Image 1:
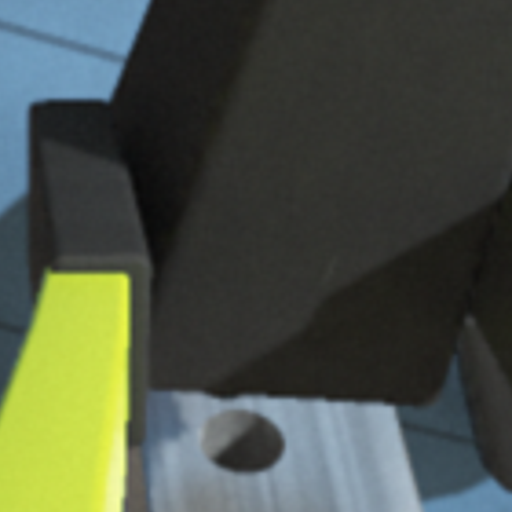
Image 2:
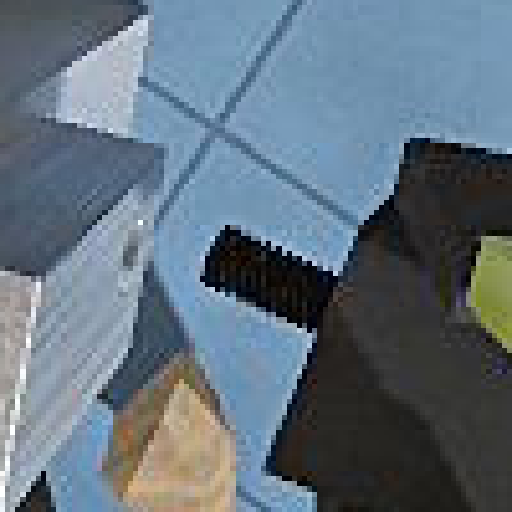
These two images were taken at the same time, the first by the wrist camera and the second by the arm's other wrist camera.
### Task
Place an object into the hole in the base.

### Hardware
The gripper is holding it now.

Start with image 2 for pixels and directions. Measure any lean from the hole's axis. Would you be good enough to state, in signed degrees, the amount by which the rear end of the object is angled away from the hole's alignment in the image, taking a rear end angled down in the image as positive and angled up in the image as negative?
+9°
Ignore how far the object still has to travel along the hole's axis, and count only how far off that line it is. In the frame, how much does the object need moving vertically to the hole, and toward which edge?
3 mm, toward the bottom edge
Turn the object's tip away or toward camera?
toward
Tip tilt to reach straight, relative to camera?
4° toward the camera.
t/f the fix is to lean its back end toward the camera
false
